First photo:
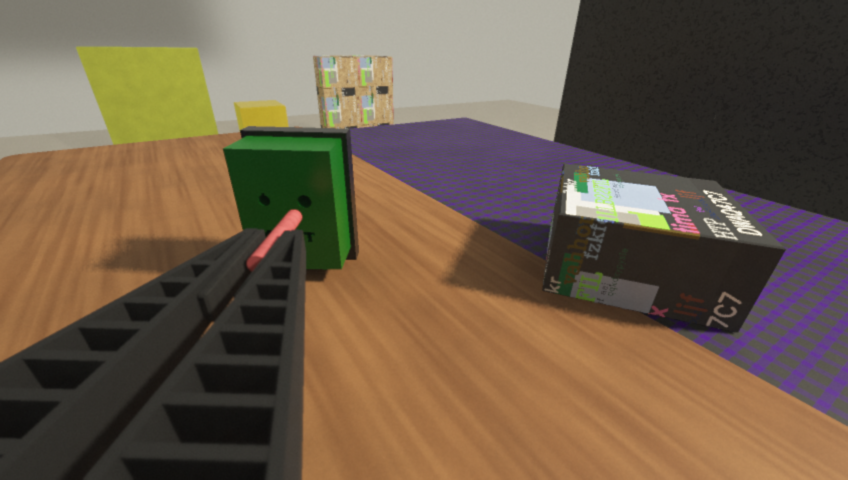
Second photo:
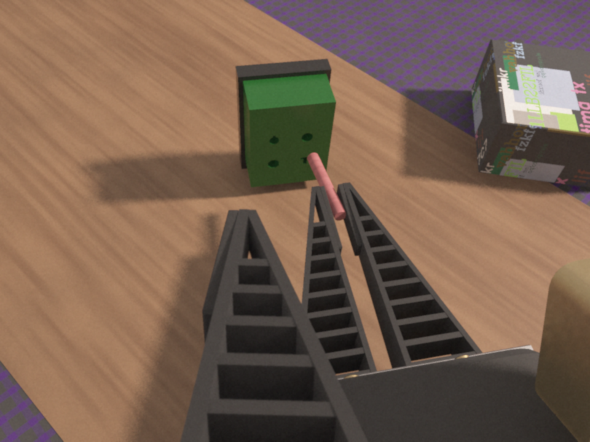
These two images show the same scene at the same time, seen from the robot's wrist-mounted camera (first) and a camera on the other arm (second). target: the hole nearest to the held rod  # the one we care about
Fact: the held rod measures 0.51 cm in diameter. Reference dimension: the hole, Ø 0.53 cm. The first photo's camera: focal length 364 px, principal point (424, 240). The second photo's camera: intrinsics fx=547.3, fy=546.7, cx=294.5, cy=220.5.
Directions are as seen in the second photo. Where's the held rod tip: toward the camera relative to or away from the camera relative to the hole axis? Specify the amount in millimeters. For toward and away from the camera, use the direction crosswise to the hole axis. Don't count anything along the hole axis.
away, 0.7 mm
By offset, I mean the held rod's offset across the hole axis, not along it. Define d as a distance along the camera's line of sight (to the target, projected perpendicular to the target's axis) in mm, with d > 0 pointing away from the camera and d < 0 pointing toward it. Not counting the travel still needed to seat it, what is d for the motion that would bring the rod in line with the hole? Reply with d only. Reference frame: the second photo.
-0.7
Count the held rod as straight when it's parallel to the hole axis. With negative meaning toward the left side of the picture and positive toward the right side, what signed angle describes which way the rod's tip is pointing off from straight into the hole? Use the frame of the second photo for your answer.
-6°
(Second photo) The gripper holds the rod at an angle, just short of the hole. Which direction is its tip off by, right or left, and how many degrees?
Left, 6 degrees
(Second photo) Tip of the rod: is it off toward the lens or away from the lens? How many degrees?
Away from the lens, 4°
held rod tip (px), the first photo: (294, 216)
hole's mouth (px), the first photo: (304, 201)
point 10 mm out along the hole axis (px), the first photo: (295, 212)
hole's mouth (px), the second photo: (307, 137)
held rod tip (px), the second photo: (312, 157)
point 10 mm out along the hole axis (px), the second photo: (311, 153)
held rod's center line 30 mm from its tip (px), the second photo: (334, 203)
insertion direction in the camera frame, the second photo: [-0.19, -0.79, 0.59]
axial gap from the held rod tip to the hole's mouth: 12.0 mm
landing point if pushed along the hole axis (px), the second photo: (307, 138)
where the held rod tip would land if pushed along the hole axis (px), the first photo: (304, 203)
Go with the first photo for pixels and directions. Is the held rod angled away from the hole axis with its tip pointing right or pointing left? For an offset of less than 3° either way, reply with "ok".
left
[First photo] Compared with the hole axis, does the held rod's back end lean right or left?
right
